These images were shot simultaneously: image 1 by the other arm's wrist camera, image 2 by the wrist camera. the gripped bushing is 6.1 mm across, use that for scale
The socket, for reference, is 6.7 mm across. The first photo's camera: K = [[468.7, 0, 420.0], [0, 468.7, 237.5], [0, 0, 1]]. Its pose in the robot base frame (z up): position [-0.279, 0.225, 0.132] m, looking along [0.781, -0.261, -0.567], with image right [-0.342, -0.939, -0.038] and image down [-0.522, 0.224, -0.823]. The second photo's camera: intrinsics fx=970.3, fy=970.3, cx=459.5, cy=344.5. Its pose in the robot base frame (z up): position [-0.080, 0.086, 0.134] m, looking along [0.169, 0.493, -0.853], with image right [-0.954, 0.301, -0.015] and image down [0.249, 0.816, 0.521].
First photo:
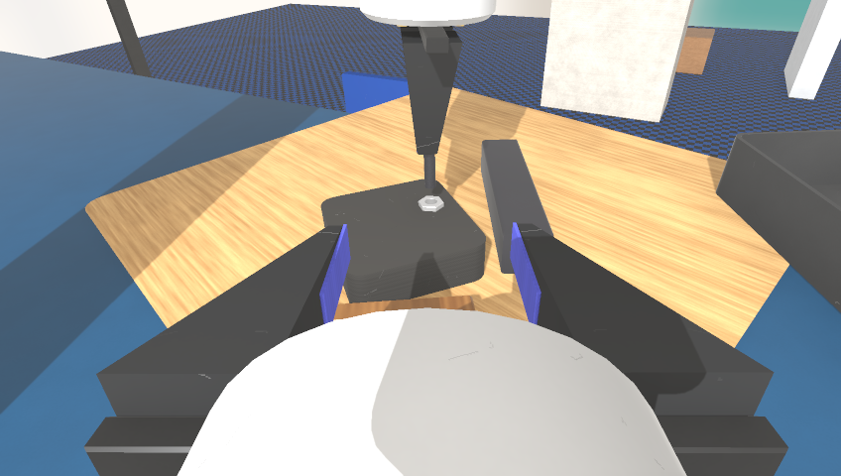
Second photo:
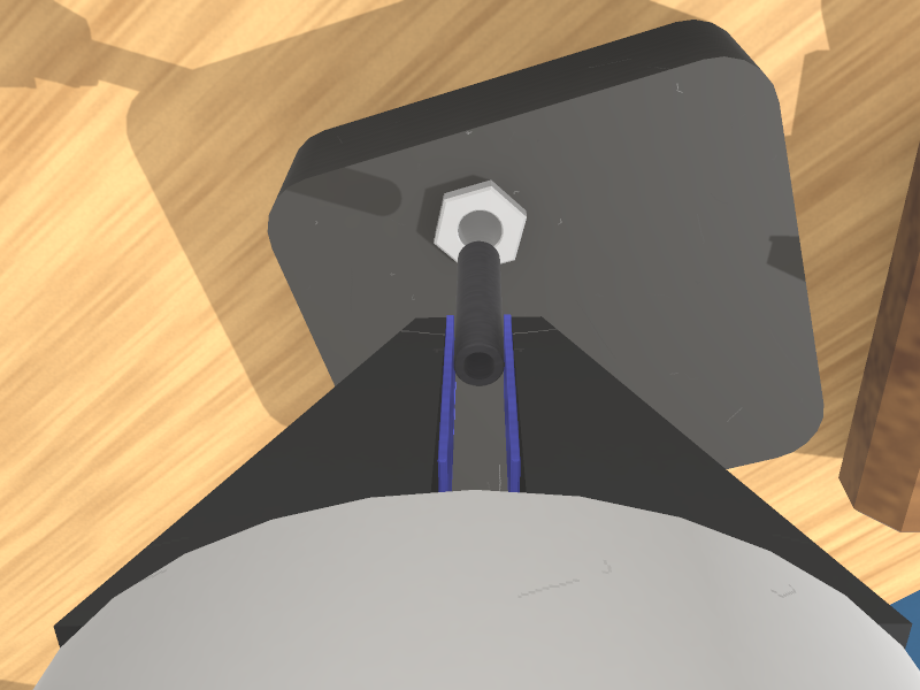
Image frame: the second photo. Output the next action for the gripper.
It's lined up and straight, so slide it straight in.
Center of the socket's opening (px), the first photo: [431, 201]
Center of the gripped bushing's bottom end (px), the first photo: [430, 186]
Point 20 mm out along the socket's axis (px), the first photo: [430, 169]
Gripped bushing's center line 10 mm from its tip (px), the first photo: [429, 169]
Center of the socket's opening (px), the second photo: [479, 231]
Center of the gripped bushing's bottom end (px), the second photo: [478, 260]
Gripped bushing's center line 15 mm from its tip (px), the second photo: [478, 311]
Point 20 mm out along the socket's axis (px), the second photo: [480, 294]
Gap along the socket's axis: 9.5 mm
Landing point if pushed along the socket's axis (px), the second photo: [478, 232]
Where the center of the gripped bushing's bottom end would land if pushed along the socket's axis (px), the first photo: [430, 201]
